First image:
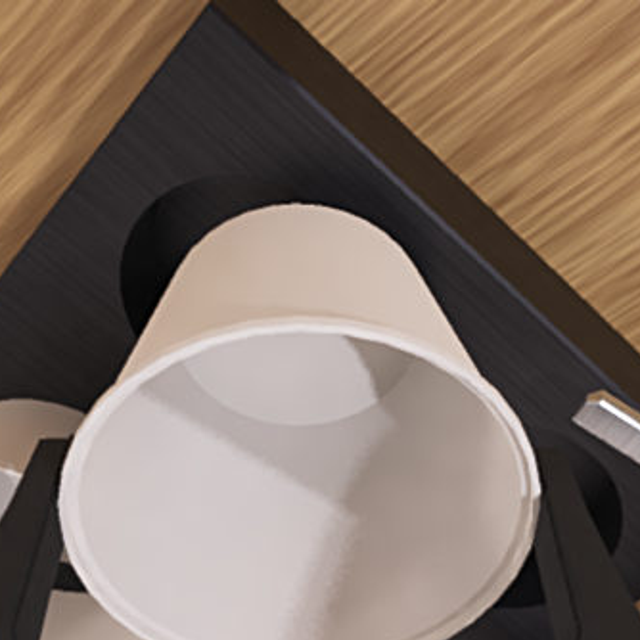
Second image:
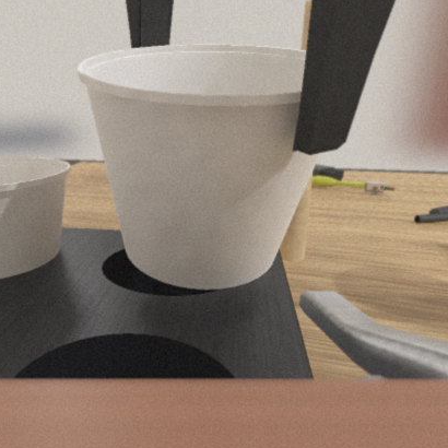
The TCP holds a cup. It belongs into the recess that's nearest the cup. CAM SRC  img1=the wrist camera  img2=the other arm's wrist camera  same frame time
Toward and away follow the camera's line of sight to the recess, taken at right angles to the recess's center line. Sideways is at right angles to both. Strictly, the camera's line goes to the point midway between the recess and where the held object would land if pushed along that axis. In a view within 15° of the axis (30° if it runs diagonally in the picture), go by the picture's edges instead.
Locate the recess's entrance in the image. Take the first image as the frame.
[244, 300]

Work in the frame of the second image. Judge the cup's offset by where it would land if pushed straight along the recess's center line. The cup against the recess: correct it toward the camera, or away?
away

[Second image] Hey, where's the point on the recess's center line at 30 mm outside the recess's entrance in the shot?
[172, 186]

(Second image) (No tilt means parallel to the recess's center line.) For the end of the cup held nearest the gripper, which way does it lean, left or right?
right

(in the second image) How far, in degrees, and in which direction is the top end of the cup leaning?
2° to the right

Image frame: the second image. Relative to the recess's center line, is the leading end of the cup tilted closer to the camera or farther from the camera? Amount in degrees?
13° farther

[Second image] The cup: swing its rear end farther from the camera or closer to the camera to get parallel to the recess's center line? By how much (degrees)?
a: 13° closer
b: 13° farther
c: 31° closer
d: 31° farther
b

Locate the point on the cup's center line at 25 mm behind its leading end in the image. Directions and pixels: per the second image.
[203, 176]

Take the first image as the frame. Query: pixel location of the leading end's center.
[298, 323]

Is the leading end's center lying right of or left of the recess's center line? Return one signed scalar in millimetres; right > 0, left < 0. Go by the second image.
9.5

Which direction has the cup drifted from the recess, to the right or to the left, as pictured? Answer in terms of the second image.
It has drifted to the right.

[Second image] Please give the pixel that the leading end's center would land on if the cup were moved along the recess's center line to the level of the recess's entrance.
[197, 276]

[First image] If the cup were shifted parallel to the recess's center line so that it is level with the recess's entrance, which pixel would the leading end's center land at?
[310, 297]

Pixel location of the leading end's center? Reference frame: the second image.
[198, 243]

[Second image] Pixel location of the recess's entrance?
[171, 264]

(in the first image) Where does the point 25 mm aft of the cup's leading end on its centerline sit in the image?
[300, 399]

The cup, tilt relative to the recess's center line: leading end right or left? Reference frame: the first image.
left
